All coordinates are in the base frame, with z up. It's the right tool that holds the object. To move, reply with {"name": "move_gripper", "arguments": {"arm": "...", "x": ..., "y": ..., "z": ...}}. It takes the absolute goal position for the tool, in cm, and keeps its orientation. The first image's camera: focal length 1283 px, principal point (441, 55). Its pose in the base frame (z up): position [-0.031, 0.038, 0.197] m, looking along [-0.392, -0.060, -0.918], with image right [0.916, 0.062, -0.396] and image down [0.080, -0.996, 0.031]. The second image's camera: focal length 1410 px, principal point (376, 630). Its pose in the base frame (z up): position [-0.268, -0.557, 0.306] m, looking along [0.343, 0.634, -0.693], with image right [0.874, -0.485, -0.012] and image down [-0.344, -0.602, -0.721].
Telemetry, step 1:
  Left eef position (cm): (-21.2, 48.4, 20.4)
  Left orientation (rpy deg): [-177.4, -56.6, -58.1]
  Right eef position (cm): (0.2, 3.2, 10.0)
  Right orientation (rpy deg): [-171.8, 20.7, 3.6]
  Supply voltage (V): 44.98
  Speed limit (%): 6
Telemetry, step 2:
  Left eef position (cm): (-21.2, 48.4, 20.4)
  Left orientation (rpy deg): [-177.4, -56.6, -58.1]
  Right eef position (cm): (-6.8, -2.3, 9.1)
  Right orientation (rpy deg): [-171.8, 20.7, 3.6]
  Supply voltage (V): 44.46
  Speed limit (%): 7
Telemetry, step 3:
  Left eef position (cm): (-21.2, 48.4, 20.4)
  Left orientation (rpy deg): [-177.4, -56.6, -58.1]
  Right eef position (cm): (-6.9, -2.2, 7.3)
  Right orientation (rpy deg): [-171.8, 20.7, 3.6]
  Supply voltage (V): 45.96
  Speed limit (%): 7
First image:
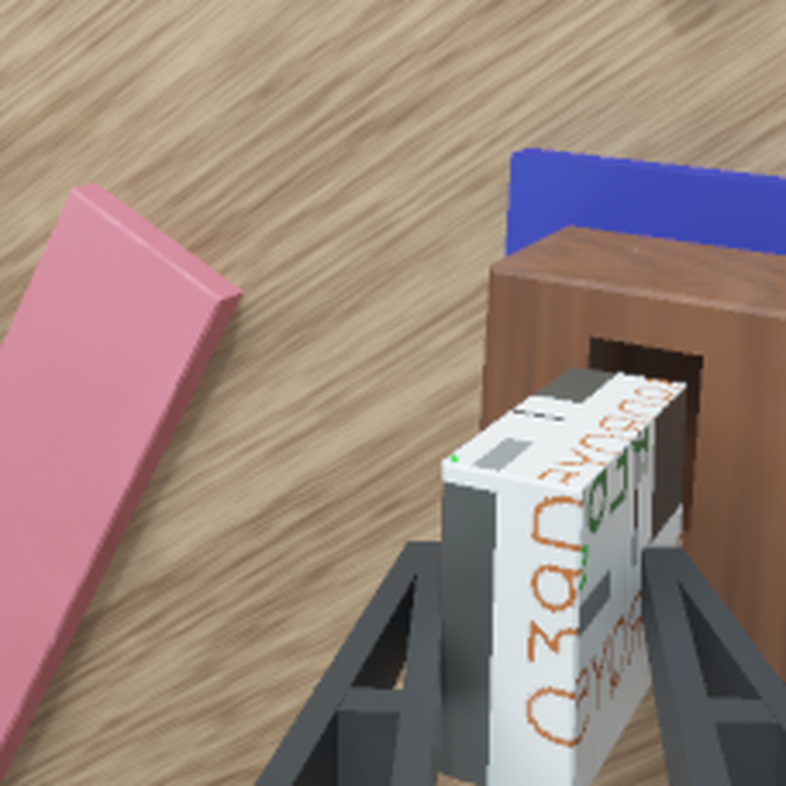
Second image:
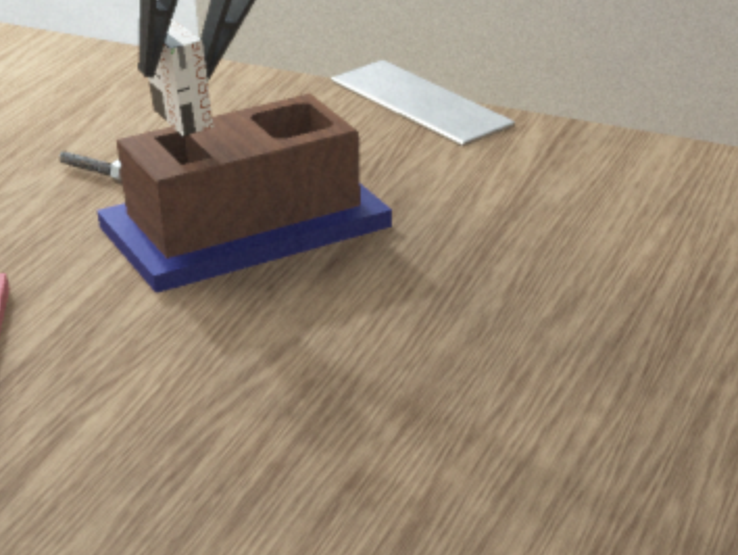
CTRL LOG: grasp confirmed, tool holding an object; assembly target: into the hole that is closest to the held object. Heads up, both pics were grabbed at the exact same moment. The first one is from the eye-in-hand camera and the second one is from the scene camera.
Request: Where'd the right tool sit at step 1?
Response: (0.2, 3.2, 10.0)
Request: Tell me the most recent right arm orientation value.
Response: [-171.8, 20.7, 3.6]
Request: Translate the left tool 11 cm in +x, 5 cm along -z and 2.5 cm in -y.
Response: {"name": "move_gripper", "arguments": {"arm": "left", "x": -10.2, "y": 45.9, "z": 15.4}}
